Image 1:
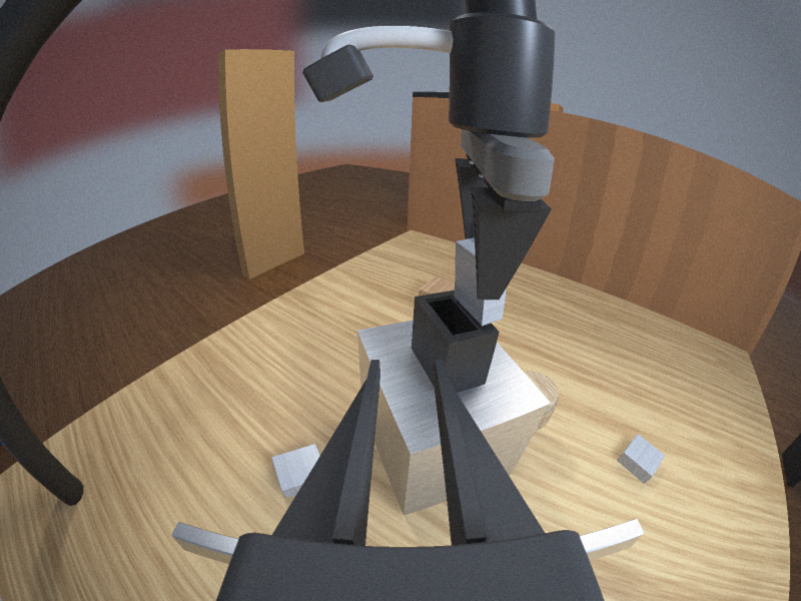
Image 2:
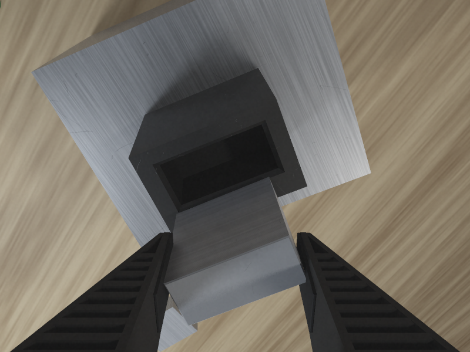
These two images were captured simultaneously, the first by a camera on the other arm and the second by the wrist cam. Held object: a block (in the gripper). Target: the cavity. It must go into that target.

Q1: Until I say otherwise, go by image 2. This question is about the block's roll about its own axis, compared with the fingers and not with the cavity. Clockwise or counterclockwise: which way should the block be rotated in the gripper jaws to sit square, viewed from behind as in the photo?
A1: Clockwise
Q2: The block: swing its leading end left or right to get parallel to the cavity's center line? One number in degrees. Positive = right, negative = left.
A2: -1
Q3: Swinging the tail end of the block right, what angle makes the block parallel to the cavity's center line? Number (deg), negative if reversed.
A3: 1
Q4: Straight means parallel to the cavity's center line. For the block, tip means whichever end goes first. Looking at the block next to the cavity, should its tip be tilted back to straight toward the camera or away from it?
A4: Its tip should be tilted back toward the camera.
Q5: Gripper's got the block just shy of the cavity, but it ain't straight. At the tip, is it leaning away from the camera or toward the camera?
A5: Away
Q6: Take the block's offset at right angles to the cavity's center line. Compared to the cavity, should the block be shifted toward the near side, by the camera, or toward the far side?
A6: Toward the near side, 20 mm.
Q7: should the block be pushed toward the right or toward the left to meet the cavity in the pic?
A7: toward the left
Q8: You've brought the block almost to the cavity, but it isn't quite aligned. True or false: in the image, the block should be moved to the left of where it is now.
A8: True
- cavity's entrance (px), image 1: [452, 313]
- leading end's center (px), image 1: [477, 308]
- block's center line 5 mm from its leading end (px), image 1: [477, 302]
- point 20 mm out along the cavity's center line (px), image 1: [455, 291]
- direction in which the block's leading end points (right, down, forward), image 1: [0.07, 0.83, 0.56]
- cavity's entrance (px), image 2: [219, 168]
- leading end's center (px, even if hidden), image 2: [230, 213]
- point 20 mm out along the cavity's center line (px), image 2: [222, 191]
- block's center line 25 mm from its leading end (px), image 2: [233, 242]
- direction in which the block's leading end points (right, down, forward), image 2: [-0.05, -0.36, 0.93]
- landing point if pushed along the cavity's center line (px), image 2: [230, 209]
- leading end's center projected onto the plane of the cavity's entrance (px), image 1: [476, 311]
